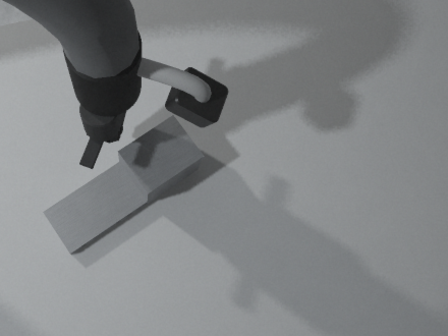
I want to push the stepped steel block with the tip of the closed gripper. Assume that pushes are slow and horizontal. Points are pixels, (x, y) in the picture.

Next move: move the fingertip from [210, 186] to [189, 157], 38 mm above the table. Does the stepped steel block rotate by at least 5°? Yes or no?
Yes
